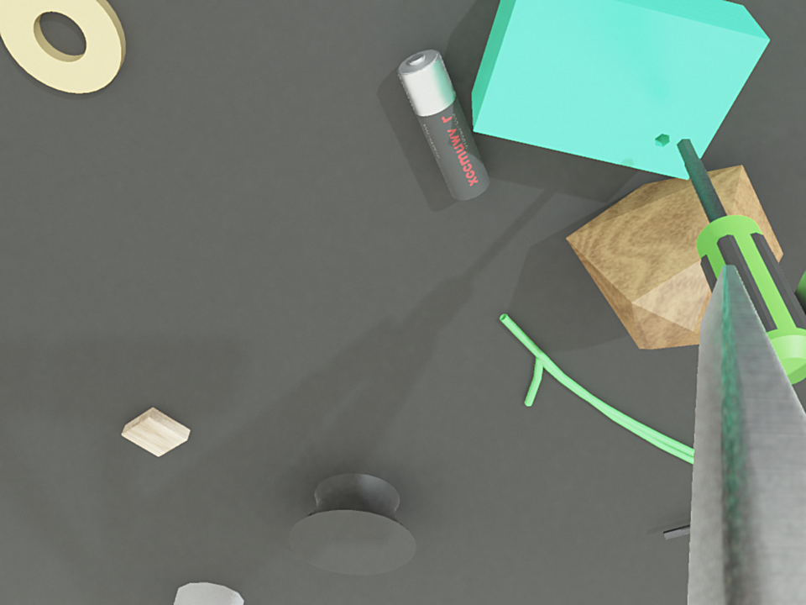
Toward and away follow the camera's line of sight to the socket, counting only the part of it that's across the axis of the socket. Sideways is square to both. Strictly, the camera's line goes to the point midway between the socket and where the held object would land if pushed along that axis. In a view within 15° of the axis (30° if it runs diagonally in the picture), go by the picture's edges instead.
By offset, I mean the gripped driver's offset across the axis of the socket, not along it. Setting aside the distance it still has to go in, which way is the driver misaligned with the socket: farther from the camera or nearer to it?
Nearer
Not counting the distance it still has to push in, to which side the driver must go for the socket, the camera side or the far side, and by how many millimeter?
To the far side, 5.3 mm.
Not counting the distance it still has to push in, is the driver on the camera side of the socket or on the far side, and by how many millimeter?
On the camera side, 5.3 mm.
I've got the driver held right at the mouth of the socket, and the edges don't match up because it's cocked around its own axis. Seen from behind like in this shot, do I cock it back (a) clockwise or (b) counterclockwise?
a
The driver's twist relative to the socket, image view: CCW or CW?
CCW
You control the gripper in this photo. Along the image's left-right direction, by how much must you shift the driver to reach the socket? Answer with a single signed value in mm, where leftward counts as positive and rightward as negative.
+4.9 mm
